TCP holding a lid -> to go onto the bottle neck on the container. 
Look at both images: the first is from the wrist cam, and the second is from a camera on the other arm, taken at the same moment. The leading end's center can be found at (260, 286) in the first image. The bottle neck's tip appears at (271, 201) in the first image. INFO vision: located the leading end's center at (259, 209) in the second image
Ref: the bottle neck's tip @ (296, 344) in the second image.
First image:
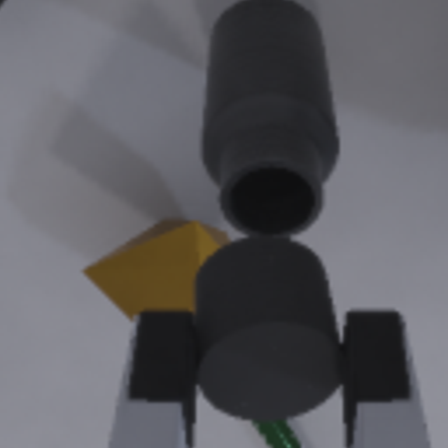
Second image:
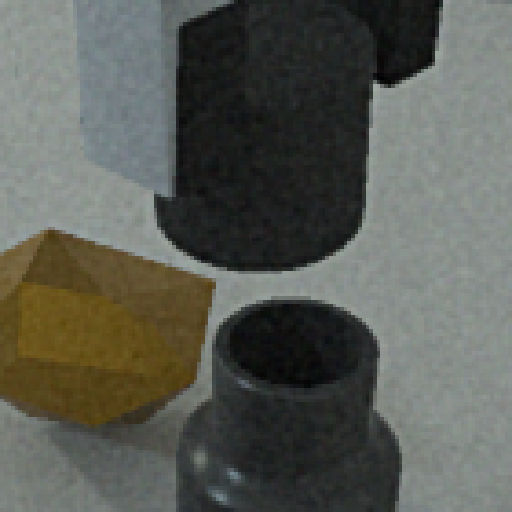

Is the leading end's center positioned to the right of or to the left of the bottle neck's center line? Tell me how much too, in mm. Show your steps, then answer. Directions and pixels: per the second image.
Leading end at (259, 209), bottle neck at (296, 344)
Gap along the axis ≈ 14.4 mm
Pushed straight on, it lands at (254, 306)
Its miss has a component of 43.8 px to the left
Scale that way ≈ 8.12 px/mm
Offset = 43.8 / 8.12 = 5.4 mm
Final answer: left, 5.4 mm
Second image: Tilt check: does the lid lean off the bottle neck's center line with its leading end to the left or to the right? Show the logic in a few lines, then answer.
Leading end at (259, 209)
20 mm back along its center line: (260, 63)
If it were straight, that would be at (266, 57)
The difference has a component of 5.6 px to the left
At about 9.02 px/mm, that's 5.6 / 9.02 = 0.6 mm
Its rear end leans asin(0.6 / 20) = 2° that way, so its leading end points to the right
Final answer: right
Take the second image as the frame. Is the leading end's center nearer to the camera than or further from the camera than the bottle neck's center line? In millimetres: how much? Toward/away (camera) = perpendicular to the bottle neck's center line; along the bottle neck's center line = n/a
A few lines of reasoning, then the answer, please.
The second image: leading end at (259, 209), bottle neck at (296, 344)
The first image: leading end at (260, 286), bottle neck at (271, 201)
Let g be the gap along the axis, d the offset away from the second image's camera, and s the offset to the right in the second image
s ≈ -5.4 mm
In the second image it looks 15.8 mm out along the axis: 0.8 g + 0.61 d + 0.01 s = 15.8
In the first image it looks -2.6 mm across the axis (right is positive): -0.8 d - 0.59 s = -2.6
Solving: g = 14.3 mm, d = 7.2 mm
Final answer: further, 7.2 mm
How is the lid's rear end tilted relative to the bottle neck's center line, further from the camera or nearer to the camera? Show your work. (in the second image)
Leading end at (259, 209)
20 mm back along its center line: (260, 63)
If it were straight, that would be at (266, 57)
The difference has a component of 5.7 px nearer to the camera
At about 4.07 px/mm, that's 5.7 / 4.07 = 1.4 mm
Its rear end leans asin(1.4 / 20) = 4° that way, so its leading end points further from the camera
Final answer: nearer
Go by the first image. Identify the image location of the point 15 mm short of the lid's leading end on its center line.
(268, 344)
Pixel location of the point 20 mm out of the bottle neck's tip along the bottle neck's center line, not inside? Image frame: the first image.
(274, 272)
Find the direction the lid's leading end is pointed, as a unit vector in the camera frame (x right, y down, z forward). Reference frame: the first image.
[-0.09, -0.72, 0.68]
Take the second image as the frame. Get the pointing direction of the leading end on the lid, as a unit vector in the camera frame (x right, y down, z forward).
[0.04, 0.76, 0.65]
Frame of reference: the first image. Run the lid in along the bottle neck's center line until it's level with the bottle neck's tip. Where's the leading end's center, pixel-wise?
(259, 236)
